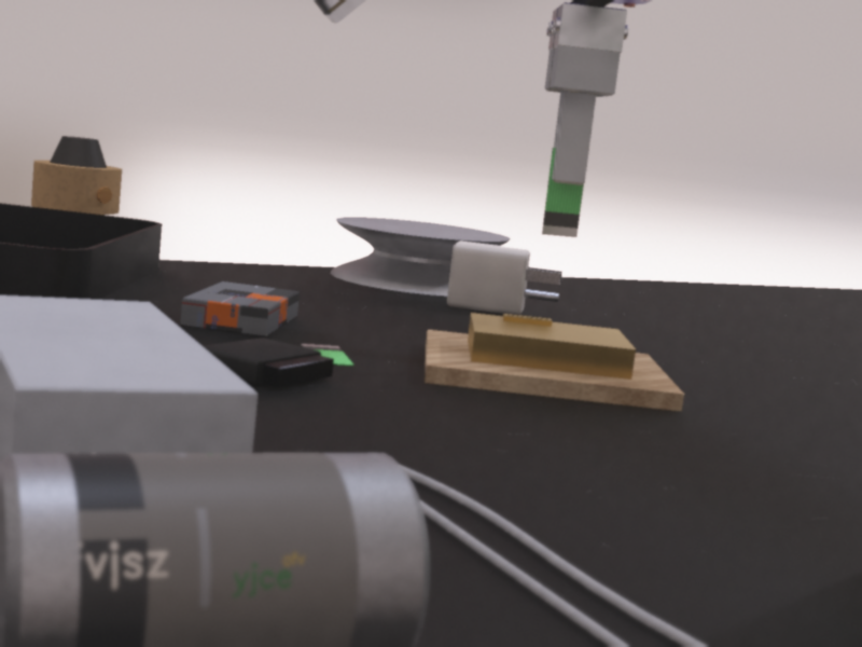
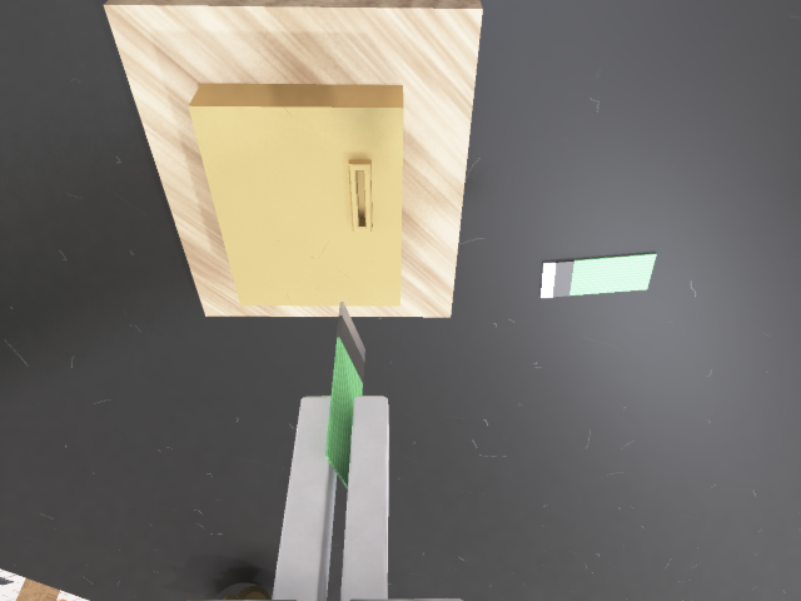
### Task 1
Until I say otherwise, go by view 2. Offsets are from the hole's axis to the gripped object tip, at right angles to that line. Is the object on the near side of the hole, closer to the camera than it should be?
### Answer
No

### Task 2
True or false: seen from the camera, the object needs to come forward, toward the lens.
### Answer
True

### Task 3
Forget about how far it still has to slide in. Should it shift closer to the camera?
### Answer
Yes

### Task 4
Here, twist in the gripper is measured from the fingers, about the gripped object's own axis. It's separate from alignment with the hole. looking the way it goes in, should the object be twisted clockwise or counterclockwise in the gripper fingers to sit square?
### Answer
clockwise

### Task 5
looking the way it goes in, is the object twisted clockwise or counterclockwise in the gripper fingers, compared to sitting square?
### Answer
counterclockwise

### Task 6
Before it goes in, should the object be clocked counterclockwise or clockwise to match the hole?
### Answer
clockwise

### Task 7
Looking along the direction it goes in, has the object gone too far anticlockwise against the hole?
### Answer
Yes
